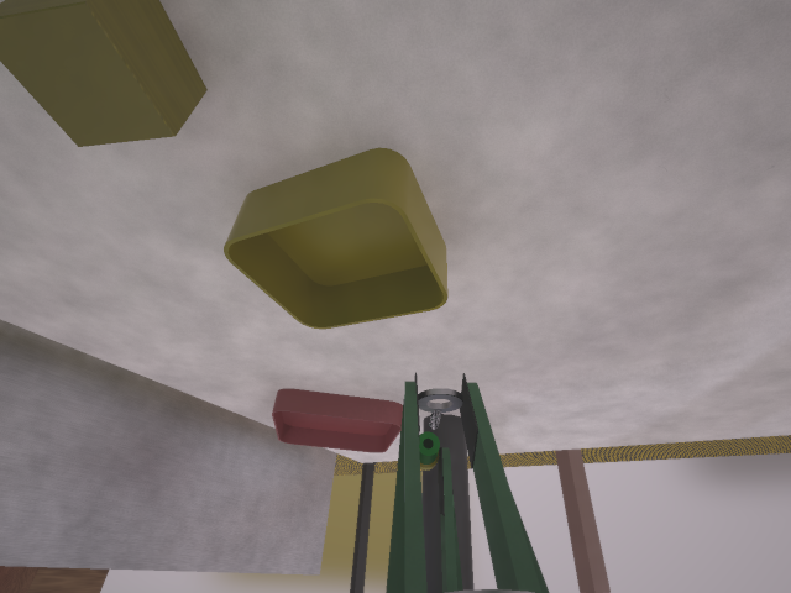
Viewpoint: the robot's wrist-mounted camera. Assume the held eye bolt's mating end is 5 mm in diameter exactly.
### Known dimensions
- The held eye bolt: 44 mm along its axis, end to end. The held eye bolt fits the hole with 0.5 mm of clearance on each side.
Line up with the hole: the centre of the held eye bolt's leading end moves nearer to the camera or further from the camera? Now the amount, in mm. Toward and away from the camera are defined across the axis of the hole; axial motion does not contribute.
3.5 mm nearer
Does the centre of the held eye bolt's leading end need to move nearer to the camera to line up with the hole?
yes
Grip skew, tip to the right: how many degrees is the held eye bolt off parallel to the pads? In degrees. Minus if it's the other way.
0
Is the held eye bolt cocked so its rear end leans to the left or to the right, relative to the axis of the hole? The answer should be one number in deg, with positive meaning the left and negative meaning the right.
0
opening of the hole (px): (428, 443)
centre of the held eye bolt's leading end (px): (433, 425)
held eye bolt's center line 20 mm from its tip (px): (437, 411)
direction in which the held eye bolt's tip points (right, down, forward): [0.00, 0.62, 0.79]
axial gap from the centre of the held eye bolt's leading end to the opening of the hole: 21.5 mm
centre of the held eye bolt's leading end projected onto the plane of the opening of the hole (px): (430, 438)
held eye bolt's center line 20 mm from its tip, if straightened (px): (437, 411)
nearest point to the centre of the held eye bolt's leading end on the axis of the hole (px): (430, 431)
